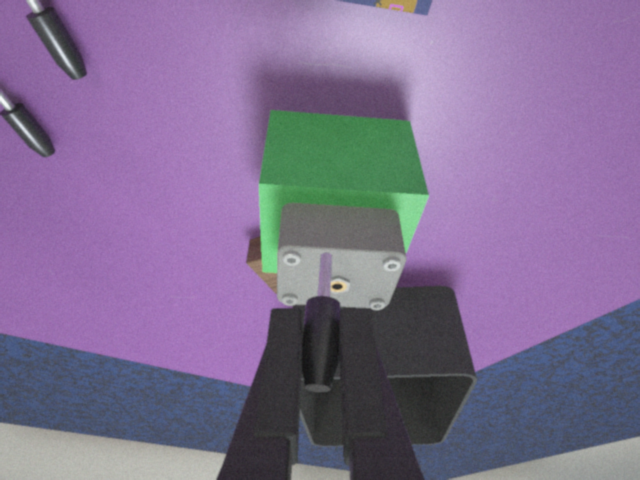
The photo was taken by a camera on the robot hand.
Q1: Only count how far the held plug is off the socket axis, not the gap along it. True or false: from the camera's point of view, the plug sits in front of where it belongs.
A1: True
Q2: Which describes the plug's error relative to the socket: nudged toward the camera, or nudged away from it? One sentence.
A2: It's nudged toward the camera.
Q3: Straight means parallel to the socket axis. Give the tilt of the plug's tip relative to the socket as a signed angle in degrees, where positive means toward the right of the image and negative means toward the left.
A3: +3°
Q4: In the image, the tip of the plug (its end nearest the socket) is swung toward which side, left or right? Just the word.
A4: right
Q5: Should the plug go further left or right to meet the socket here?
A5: right
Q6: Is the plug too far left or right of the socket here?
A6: left
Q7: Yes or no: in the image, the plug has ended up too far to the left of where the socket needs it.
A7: Yes
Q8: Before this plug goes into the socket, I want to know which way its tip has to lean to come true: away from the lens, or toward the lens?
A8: Away from the lens
